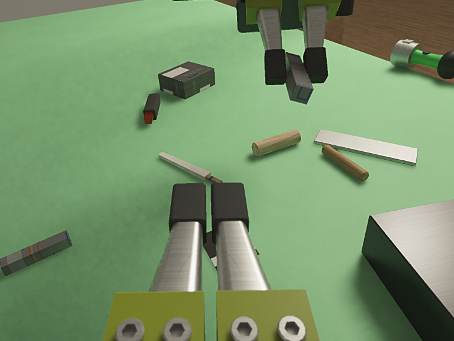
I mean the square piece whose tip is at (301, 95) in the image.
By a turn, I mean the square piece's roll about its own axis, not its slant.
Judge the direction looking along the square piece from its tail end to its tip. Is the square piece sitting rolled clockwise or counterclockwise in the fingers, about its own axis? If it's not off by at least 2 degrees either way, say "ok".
Counterclockwise
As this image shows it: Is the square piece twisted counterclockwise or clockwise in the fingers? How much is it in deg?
Clockwise, 18 degrees
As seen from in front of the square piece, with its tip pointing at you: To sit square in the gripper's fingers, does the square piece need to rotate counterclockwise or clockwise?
Counterclockwise
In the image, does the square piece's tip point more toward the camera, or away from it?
Toward
